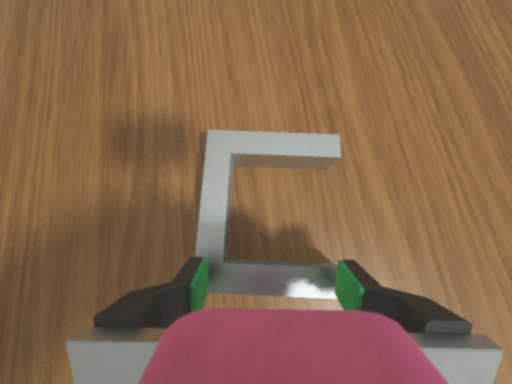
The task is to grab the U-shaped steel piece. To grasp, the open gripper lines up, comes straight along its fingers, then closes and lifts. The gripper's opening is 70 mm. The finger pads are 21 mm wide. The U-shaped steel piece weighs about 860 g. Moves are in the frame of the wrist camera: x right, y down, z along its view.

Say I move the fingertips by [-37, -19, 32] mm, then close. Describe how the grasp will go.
It's held firmly, and lifts cleanly.
